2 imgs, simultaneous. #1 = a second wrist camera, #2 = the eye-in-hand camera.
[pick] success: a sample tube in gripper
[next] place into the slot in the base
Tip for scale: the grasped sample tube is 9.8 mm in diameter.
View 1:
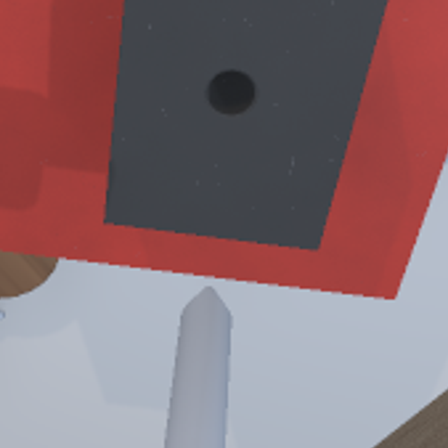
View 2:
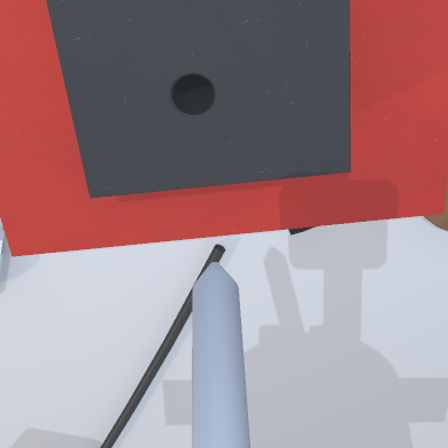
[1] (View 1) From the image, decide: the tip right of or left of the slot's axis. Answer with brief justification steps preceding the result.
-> Tip at (208, 291), slot at (231, 94)
Gap along the axis ≈ 86.3 mm
Pushed straight in, it lands at (210, 104)
Its miss has a component of 20.6 px left
Scale that way ≈ 3.55 px/mm
Offset = 20.6 / 3.55 = 5.8 mm
Answer: Left
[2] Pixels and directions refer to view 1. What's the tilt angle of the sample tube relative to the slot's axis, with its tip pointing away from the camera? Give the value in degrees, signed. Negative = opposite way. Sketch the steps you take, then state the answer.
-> Tip at (208, 291)
30 mm back along its center line: (199, 395)
If it were straight, that would be at (207, 397)
The difference has a component of 2.0 px toward the camera
At about 4.17 px/mm, that's 2.0 / 4.17 = 0.5 mm
Its back end leans asin(0.5 / 30) = 1° that way, so its tip points away from the camera
Answer: 1
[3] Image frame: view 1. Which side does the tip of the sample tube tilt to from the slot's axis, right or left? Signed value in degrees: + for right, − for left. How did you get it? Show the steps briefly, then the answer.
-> Tip at (208, 291)
30 mm back along its center line: (199, 395)
If it were straight, that would be at (207, 397)
The difference has a component of 8.1 px left
At about 5.81 px/mm, that's 8.1 / 5.81 = 1.4 mm
Its back end leans asin(1.4 / 30) = 3° that way, so its tip points right
Answer: 3
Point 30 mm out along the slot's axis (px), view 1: (233, 145)
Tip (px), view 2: (214, 266)
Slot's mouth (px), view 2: (193, 96)
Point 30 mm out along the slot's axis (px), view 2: (193, 137)
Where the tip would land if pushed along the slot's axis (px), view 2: (208, 110)
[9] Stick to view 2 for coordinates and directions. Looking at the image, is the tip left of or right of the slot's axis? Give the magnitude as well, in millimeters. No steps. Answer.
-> Right, 4.4 mm
